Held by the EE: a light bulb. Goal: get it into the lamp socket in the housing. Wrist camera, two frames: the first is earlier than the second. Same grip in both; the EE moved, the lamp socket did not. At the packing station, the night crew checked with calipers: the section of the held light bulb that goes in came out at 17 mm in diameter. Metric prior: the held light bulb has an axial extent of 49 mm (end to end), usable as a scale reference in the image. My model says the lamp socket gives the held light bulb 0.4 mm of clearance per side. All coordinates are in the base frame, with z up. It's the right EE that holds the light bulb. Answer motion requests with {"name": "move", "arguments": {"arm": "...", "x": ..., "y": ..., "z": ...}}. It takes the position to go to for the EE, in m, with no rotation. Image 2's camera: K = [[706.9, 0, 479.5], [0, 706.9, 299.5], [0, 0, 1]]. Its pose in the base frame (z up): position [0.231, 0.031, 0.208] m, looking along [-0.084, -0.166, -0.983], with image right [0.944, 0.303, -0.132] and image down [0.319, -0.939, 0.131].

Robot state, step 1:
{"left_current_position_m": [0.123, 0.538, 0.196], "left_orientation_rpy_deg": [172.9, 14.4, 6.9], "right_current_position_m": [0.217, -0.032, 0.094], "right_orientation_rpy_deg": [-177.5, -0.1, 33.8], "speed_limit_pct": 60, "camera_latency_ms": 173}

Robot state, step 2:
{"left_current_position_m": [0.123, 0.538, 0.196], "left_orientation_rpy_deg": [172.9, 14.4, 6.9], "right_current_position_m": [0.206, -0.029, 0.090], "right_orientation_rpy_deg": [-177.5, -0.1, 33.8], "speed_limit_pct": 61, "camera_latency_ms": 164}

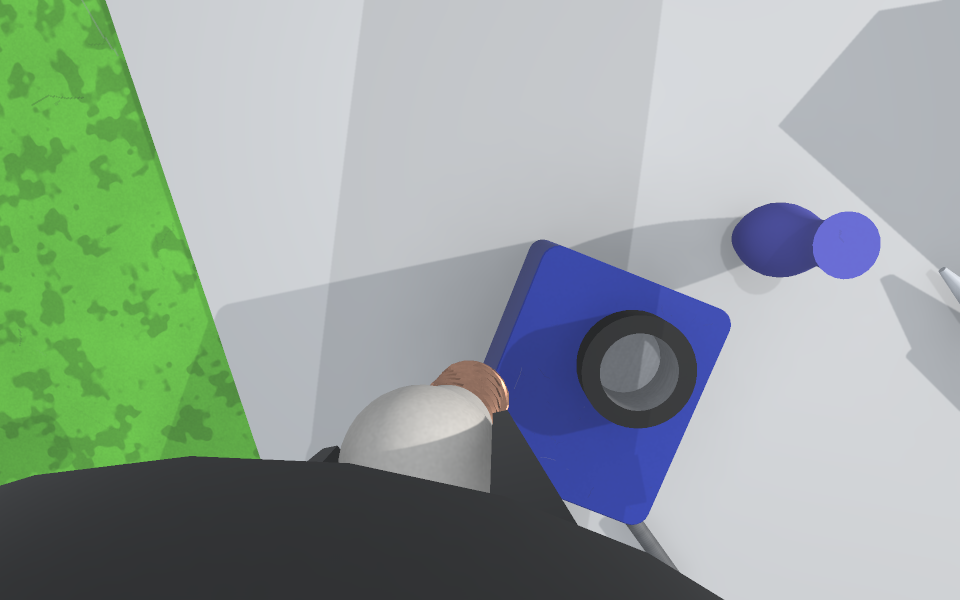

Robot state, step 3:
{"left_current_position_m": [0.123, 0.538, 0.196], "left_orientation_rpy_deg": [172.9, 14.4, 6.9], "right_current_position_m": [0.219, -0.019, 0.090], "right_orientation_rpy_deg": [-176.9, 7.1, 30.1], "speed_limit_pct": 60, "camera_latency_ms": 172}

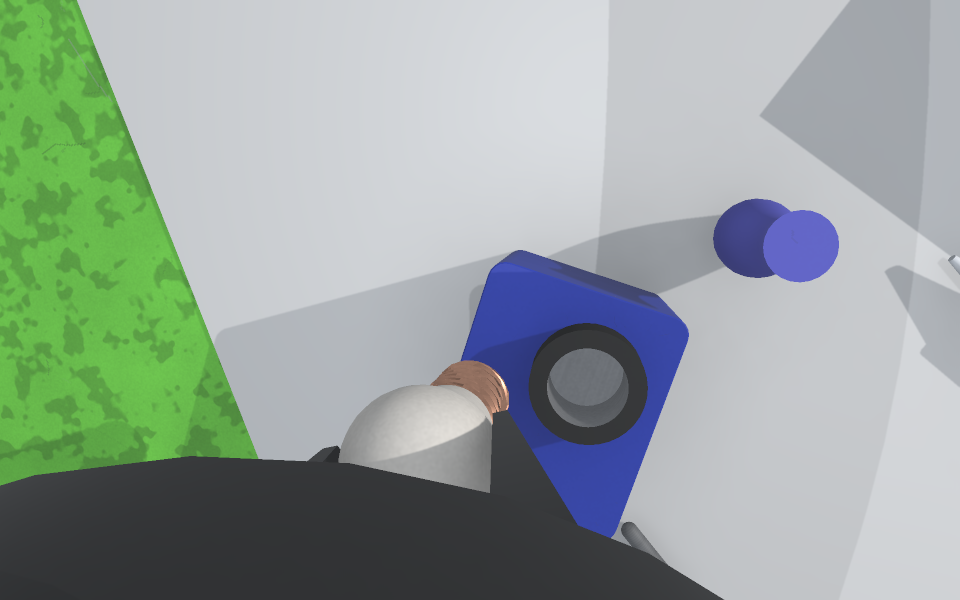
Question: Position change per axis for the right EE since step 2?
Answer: [0.013, 0.010, 0.000]
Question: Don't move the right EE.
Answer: {"name": "move", "arguments": {"arm": "right", "x": 0.219, "y": -0.019, "z": 0.090}}
